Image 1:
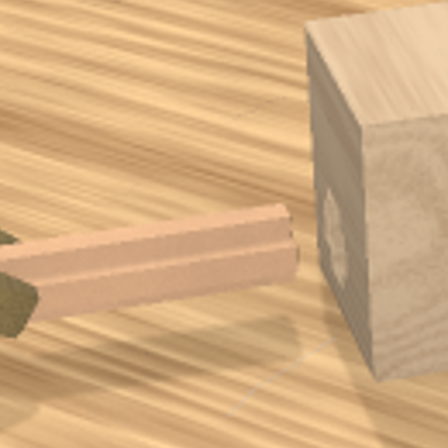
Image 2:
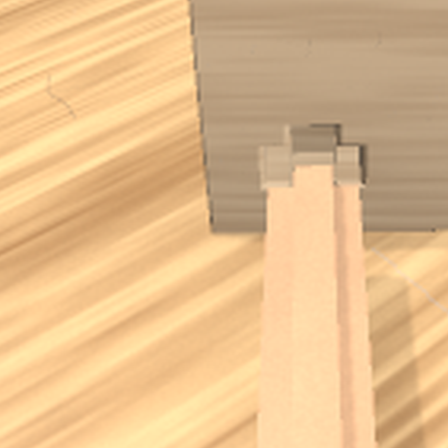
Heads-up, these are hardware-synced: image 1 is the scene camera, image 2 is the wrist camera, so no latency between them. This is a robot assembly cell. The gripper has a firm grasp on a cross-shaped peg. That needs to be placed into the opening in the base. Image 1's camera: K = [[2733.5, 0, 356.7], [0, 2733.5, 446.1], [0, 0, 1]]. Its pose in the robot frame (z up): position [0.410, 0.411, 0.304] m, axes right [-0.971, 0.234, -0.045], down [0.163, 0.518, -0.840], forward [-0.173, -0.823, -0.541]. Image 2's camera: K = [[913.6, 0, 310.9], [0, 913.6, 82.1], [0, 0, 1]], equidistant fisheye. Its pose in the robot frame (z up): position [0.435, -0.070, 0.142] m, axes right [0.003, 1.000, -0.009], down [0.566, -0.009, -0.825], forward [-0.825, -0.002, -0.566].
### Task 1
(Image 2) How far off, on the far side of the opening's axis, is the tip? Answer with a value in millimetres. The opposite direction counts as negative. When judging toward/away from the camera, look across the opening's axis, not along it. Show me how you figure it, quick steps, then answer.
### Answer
Image 2: tip at (313, 199), opening at (313, 167)
Image 1: tip at (290, 242), opening at (335, 238)
Let g be the gap along the axis, d the offset away from image 2's camera, and s the offset to the right in image 2
s ≈ 0.1 mm
In image 2 it looks 5.4 mm out along the axis: 0.64 g + 0.77 d = 5.4
In image 1 it looks 9.1 mm out along the axis: 0.98 g + 0.09 d - 0.15 s = 9.1
Solving: g = 9.4 mm, d = -0.8 mm
Answer: -0.8
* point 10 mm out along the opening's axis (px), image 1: (287, 246)
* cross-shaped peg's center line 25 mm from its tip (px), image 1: (169, 260)
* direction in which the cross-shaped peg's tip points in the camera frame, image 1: [0.97, -0.16, 0.18]
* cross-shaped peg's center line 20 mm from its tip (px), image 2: (314, 286)
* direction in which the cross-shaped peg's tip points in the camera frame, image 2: [-0.01, -0.56, 0.83]
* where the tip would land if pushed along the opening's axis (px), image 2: (313, 163)
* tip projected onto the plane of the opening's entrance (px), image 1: (335, 235)
